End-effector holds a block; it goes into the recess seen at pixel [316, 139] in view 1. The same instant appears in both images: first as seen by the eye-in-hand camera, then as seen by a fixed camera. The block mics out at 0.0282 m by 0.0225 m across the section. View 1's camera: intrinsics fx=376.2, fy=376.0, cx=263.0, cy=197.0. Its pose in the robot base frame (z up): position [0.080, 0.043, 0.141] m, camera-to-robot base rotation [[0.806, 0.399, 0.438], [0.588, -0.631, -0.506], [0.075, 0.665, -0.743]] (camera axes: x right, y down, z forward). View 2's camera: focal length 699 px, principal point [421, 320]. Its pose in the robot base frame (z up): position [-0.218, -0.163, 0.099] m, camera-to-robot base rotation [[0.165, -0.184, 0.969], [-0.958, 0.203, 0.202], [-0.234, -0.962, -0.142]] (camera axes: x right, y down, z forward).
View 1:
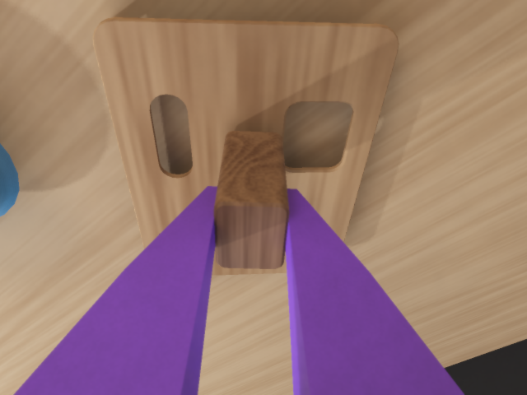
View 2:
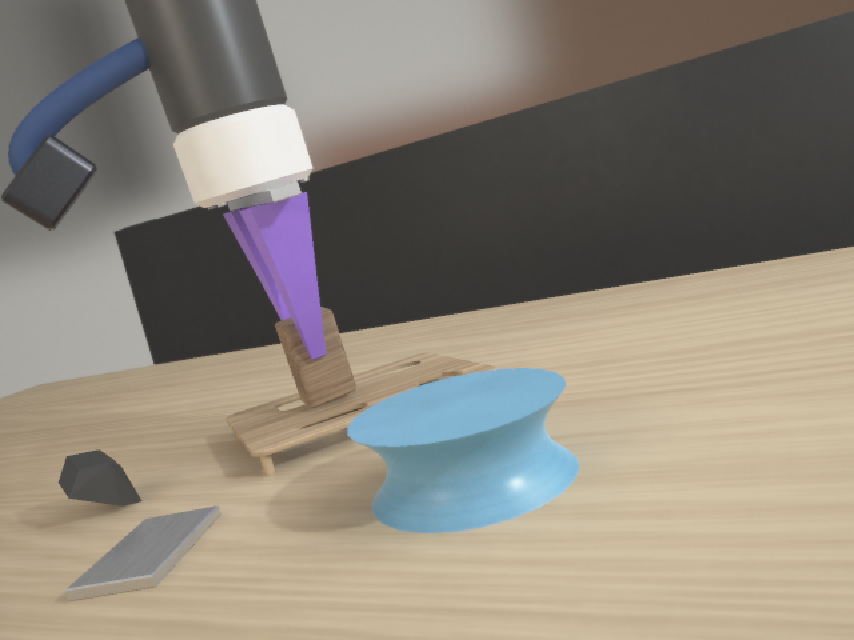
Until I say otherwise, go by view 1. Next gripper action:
Swing the block's tail end 3° right and 6° away from the camera, pivoting on its tip. Move the block 27.1 mm right and 1.8 mm towards the camera. Then guide it straight in.
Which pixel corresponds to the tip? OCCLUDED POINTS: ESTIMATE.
[253, 161]
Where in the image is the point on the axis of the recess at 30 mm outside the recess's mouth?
[331, 186]
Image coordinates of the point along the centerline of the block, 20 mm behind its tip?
[252, 190]
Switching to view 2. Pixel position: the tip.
[329, 395]
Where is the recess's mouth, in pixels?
[304, 398]
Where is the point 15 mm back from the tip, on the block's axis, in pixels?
[320, 370]
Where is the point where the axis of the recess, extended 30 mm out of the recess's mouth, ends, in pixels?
[291, 349]
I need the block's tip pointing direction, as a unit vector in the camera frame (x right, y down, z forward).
[0.28, 0.93, 0.24]
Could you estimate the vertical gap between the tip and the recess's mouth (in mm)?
3.4 mm
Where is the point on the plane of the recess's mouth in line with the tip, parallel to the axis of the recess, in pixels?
[330, 400]
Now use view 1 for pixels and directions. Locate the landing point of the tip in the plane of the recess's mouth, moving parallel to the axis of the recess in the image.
[252, 156]
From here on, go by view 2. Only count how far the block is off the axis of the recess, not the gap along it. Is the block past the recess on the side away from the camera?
No
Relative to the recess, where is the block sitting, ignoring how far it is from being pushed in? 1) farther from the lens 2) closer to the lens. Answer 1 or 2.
2
